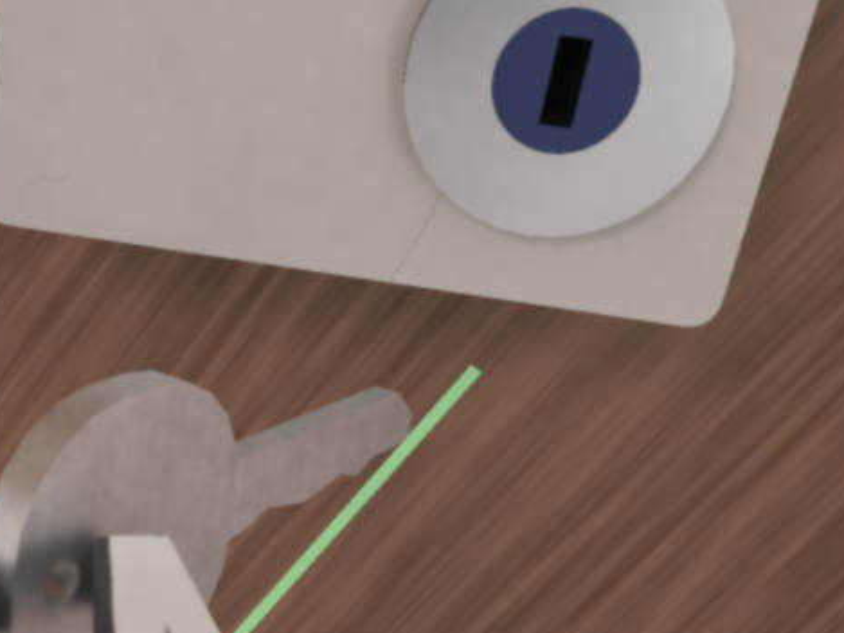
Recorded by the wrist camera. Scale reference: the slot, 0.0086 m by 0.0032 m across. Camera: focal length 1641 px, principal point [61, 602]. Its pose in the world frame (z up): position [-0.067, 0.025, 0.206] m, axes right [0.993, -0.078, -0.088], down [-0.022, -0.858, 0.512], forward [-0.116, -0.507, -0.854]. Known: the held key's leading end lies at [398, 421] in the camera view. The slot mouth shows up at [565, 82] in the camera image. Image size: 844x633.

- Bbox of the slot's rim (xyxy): [537, 34, 593, 128]
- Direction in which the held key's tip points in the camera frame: [0.67, -0.31, 0.67]
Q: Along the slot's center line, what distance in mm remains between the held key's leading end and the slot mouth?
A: Unclear from nearly end-on: roughly 15 to 33 mm. A side view would help.
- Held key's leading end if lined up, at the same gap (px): [583, 132]
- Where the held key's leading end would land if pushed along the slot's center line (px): [399, 349]
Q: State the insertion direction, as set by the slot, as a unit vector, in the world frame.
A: [0.09, -0.02, -1.00]
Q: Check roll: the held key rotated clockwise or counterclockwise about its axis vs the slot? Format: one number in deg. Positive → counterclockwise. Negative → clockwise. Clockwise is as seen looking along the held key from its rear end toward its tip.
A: 4
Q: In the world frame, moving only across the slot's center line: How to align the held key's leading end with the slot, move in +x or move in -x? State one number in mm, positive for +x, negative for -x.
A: 15.0
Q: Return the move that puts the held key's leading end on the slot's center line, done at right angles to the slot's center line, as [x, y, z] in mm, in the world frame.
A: [15.0, 27.5, 0.9]
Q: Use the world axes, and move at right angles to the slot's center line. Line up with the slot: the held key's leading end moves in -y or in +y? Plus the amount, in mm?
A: +y, 27.5 mm
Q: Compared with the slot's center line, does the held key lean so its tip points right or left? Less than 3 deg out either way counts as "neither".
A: Right
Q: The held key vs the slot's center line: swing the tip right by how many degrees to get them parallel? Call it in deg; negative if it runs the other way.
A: -30
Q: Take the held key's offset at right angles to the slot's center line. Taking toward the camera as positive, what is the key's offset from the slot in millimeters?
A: -24.6 mm
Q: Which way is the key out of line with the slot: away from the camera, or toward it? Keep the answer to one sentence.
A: It is out of line away from the camera.
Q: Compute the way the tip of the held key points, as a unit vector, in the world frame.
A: [0.60, -0.13, -0.79]
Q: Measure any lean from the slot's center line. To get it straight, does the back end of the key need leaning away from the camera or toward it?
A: Away from the camera
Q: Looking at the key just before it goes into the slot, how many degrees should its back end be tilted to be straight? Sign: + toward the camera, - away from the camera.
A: -13°
